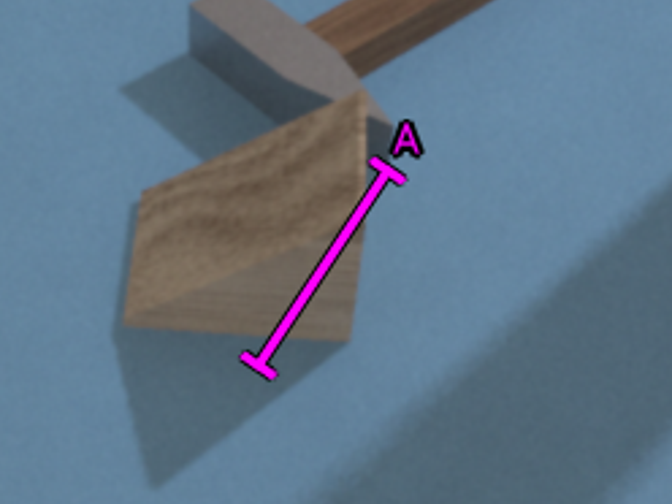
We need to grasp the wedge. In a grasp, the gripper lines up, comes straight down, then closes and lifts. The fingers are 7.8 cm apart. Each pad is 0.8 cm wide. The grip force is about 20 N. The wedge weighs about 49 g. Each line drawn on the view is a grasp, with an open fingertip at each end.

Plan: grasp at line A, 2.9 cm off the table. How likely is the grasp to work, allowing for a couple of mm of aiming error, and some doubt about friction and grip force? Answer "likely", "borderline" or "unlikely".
unlikely
